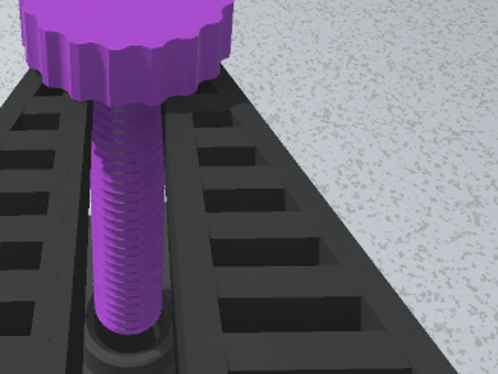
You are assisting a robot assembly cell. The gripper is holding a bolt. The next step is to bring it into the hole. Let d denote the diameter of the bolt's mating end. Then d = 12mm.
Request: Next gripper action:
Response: It's lined up and straight, so guide it straight in.

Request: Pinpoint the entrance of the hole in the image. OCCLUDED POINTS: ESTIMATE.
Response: x=128, y=314

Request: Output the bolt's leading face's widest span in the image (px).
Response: 67

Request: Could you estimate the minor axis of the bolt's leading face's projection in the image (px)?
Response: 60

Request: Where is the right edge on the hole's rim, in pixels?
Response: x=163, y=313

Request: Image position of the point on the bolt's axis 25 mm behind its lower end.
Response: x=127, y=199

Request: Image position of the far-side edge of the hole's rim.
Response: x=128, y=283

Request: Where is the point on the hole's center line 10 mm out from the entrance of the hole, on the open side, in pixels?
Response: x=128, y=275

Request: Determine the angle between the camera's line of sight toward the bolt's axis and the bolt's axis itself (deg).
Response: 36

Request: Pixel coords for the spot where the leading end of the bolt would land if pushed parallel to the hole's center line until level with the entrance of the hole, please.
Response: x=128, y=314

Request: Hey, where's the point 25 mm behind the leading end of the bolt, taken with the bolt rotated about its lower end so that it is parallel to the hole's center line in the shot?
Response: x=126, y=199
